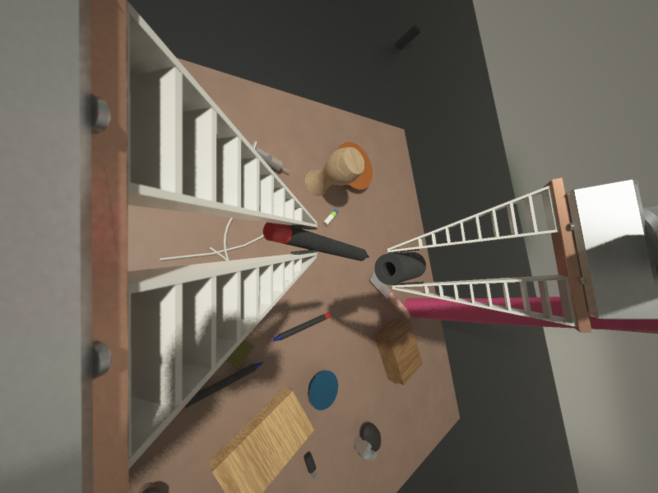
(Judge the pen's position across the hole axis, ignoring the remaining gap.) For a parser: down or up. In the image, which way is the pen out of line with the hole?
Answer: up

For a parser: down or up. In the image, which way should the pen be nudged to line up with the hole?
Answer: down

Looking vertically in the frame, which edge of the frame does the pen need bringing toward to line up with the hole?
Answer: The bottom edge

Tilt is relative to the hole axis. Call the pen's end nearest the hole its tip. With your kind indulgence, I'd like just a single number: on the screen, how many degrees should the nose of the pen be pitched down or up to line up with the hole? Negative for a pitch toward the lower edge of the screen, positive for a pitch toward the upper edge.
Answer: +8°

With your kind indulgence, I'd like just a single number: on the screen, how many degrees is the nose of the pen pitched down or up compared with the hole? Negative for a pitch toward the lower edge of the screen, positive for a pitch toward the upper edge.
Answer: -8°

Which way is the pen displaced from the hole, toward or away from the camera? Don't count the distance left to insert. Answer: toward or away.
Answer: away

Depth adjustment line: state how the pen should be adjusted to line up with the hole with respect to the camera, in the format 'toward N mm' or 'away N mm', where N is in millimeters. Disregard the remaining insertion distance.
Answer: toward 15.2 mm

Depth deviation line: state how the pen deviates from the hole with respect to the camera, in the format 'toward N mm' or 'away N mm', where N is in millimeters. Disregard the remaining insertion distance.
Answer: away 15.2 mm

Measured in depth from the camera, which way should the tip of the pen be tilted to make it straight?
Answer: Toward the camera

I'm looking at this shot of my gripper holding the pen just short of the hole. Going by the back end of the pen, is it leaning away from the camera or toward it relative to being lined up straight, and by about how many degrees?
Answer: Toward the camera, 8°
